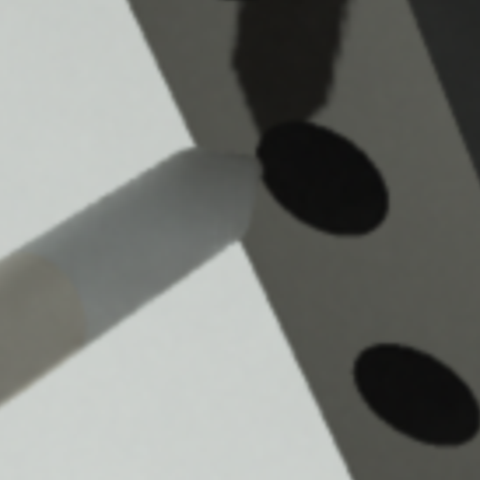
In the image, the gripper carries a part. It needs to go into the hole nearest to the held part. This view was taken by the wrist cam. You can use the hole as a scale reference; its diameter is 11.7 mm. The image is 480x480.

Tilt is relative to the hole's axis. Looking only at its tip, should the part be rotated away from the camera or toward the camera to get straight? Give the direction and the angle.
Toward the camera, 17°

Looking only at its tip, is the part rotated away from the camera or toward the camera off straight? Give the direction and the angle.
Away from the camera, 17°

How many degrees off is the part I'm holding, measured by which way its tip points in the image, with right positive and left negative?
10°

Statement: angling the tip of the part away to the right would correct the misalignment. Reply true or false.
false

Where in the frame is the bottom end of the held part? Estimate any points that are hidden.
[250, 167]

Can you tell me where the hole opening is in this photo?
[321, 179]

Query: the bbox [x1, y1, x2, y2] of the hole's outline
[255, 121, 389, 236]

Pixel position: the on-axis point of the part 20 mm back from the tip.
[115, 256]

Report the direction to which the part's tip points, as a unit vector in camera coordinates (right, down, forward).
[0.60, -0.32, 0.74]

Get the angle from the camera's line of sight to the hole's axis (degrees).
50

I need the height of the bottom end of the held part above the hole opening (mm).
2.4

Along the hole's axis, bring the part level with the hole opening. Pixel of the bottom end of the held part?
[265, 149]

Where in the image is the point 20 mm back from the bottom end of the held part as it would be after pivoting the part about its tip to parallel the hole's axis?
[120, 334]
